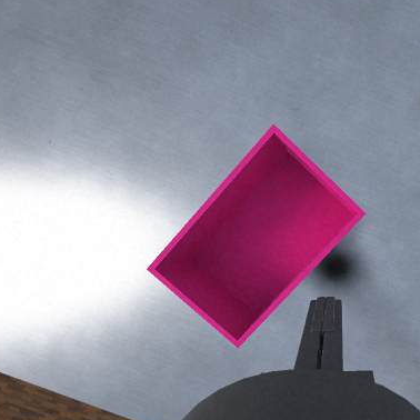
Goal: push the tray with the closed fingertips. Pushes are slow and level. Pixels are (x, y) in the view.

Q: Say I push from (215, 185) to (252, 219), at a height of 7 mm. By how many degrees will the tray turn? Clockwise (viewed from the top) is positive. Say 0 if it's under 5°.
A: 0
